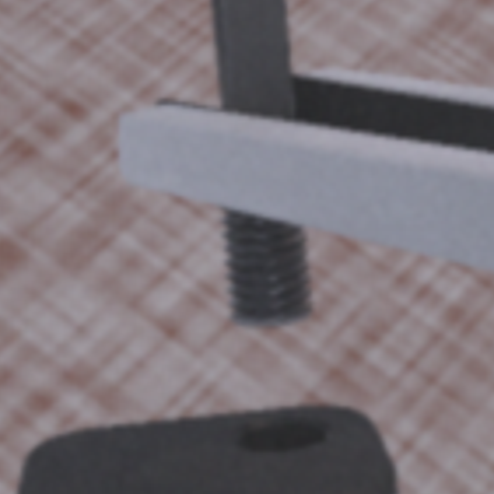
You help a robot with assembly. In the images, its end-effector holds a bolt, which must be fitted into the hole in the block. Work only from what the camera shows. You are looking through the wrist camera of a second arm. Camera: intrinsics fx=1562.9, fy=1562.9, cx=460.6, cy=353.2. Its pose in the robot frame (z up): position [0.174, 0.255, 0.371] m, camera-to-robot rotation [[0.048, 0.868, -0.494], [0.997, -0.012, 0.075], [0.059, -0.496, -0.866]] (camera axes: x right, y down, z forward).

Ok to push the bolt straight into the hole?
Yes. It's lined up and straight, so slide it straight in.
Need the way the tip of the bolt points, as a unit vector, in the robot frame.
[0.70, 0.06, -0.71]
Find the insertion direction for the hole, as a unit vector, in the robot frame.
[0.70, 0.05, -0.71]
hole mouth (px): (280,434)
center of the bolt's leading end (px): (271,317)
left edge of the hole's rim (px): (233,438)
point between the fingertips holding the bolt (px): (221,117)
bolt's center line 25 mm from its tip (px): (248,40)
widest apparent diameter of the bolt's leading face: 84 px
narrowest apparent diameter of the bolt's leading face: 21 px
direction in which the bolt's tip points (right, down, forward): [0.05, 0.96, 0.28]
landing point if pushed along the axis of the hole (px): (281,433)
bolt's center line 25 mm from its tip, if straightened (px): (248,40)
